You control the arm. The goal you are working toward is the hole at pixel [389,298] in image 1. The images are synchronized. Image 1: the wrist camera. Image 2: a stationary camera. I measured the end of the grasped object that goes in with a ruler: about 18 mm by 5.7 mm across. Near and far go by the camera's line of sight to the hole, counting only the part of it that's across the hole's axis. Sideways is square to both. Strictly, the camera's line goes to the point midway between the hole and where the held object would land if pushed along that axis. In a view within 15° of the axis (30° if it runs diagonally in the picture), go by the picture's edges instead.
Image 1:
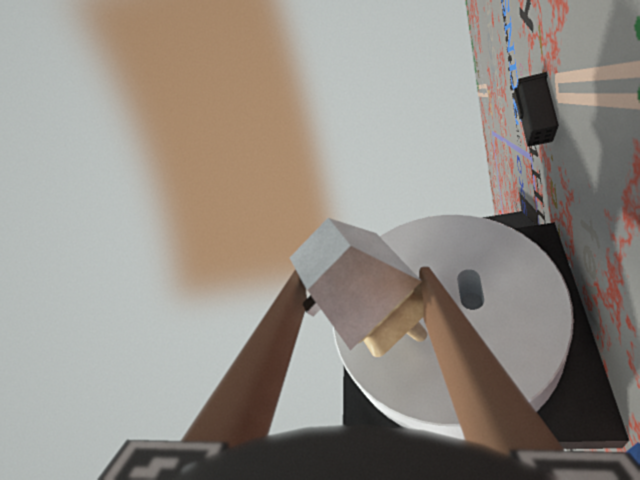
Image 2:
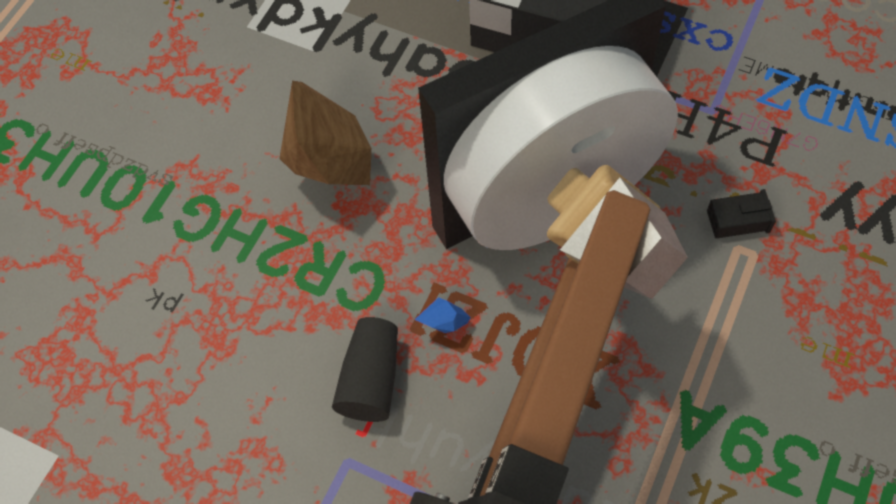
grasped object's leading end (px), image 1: (413, 325)
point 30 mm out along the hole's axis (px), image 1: (374, 263)
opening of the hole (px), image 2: (593, 139)
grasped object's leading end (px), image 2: (562, 185)
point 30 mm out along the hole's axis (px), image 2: (635, 197)
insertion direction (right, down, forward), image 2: [-0.47, -0.78, 0.42]
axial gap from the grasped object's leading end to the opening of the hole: 6.9 mm
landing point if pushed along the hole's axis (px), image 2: (553, 172)
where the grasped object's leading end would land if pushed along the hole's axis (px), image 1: (416, 332)
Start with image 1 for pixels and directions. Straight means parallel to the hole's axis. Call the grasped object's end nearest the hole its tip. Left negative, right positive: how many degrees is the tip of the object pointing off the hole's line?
19°
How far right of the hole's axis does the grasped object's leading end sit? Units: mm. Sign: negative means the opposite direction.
5.0
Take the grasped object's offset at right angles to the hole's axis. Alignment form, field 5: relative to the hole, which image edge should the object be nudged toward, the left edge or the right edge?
Left edge
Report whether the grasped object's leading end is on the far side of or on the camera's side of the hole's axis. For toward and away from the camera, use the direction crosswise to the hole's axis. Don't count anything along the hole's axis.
camera's side
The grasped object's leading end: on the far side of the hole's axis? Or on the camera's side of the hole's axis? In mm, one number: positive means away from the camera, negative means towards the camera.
-19.8
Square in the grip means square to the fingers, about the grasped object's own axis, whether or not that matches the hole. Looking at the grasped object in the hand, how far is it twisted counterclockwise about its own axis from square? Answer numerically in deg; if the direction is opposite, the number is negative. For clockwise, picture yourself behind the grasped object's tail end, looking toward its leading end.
30
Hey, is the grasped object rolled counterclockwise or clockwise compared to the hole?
counterclockwise
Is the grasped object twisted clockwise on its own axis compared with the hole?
no
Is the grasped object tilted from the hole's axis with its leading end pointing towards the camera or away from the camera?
towards
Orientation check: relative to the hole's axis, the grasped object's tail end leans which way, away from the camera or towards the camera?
away
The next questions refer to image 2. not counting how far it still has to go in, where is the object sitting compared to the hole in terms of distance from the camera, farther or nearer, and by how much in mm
farther, 3.3 mm
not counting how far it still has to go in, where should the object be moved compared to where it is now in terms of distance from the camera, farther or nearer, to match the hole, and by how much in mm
nearer, 3.3 mm
